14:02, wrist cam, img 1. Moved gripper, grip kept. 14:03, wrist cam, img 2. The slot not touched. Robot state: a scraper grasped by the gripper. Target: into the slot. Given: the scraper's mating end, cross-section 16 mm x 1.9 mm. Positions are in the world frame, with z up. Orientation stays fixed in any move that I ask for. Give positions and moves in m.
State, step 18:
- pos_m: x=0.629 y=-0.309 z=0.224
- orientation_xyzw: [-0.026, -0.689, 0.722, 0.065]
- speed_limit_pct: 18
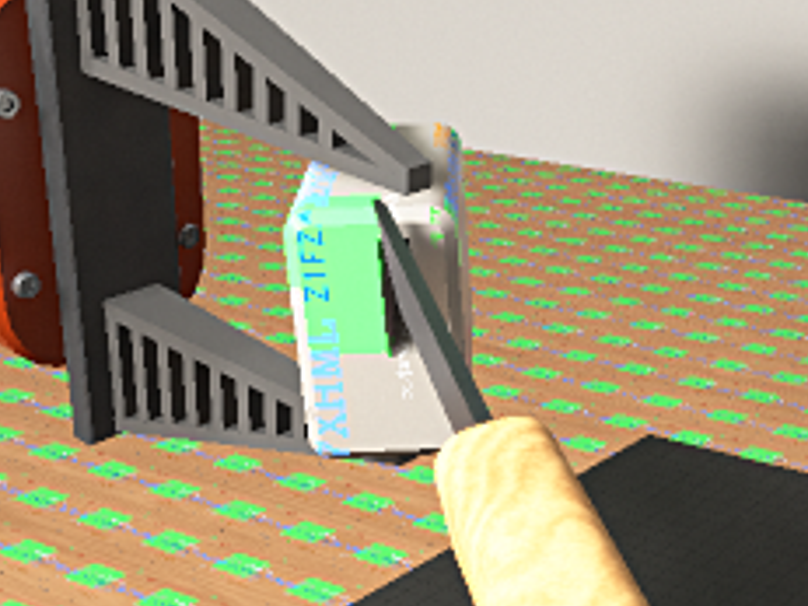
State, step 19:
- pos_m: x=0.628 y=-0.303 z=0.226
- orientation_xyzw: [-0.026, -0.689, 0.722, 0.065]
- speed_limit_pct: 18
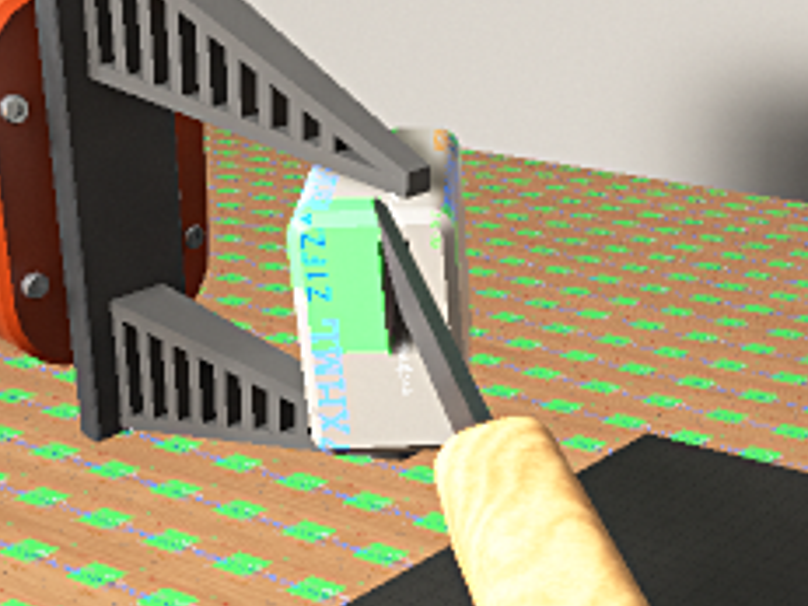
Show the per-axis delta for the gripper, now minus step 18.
x=-0.001 y=0.006 z=0.002
